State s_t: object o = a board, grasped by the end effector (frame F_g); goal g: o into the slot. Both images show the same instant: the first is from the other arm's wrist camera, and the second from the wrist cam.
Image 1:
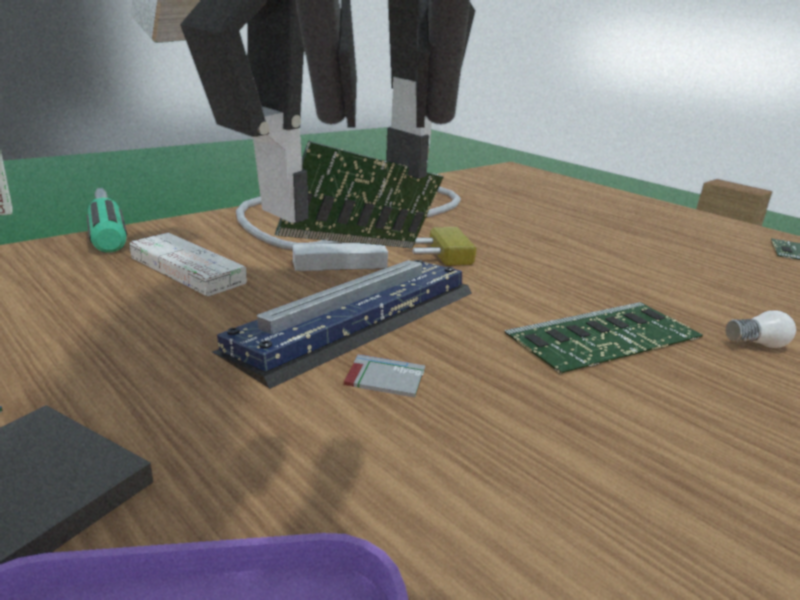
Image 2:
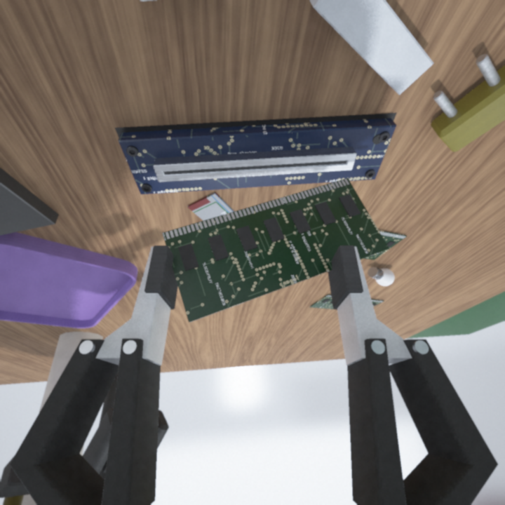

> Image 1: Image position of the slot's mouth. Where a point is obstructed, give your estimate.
(348, 286)
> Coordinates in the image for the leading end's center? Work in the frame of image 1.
(351, 242)
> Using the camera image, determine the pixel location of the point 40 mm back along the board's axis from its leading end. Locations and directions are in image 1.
(382, 167)
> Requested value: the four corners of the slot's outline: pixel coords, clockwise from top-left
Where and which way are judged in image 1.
(273, 312), (406, 264), (409, 264), (276, 313)
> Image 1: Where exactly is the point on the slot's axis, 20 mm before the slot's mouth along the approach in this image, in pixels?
(346, 249)
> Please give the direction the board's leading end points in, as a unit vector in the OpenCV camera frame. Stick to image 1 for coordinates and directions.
[-0.39, 0.87, 0.31]
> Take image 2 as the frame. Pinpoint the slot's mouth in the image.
(256, 168)
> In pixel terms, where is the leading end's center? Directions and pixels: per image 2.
(261, 204)
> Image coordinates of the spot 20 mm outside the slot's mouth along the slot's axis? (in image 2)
(260, 191)
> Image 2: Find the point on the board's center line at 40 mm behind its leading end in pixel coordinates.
(293, 276)
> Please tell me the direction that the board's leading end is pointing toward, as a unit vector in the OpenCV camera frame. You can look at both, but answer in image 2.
[-0.36, -0.88, 0.32]
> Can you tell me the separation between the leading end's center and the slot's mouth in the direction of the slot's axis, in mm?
24.1 mm
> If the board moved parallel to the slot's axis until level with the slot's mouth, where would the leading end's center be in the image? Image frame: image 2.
(256, 175)
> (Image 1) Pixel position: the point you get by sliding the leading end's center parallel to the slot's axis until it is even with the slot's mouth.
(354, 288)
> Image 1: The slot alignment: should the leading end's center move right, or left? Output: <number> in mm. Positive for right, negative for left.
-3.0
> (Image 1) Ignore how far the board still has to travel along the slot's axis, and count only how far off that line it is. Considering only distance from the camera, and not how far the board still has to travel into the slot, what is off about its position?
It is too close to the camera
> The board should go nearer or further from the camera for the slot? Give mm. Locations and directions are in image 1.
Further, 3.2 mm.
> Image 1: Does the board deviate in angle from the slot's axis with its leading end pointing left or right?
left
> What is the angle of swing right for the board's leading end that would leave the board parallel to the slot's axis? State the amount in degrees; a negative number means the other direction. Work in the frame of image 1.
24
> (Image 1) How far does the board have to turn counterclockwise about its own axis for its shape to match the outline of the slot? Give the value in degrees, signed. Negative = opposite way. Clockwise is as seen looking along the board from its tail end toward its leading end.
1
